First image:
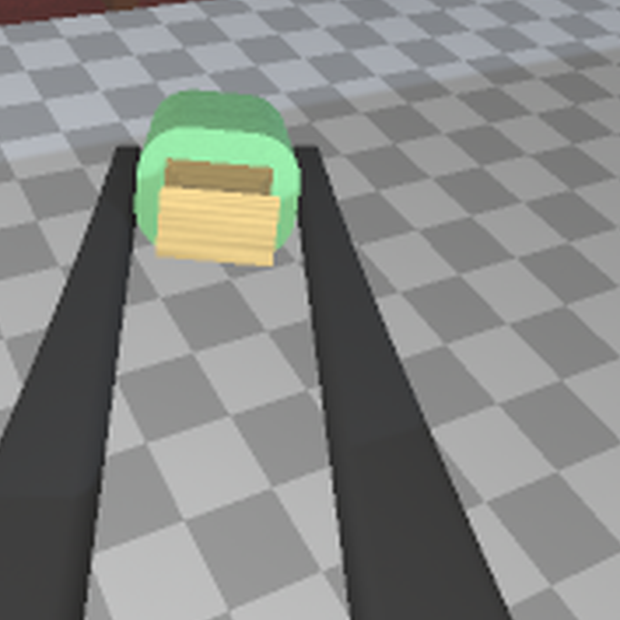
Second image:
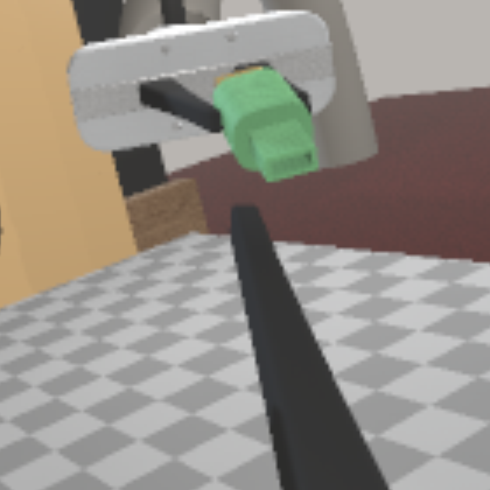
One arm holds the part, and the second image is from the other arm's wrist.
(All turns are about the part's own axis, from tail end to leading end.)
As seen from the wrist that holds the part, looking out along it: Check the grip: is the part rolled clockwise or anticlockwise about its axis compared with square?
Clockwise
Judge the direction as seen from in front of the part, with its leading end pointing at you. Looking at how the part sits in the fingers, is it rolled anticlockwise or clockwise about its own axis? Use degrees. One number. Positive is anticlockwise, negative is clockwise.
5
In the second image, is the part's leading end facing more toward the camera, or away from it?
Toward
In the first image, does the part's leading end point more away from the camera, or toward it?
Away
